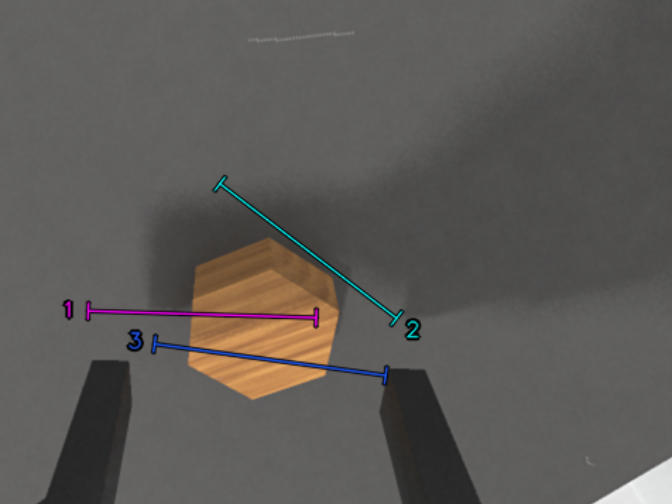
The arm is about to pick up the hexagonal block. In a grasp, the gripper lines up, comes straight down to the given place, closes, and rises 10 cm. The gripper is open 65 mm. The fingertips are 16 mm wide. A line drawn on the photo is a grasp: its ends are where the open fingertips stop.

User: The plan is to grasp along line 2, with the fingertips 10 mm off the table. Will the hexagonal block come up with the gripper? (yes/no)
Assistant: no
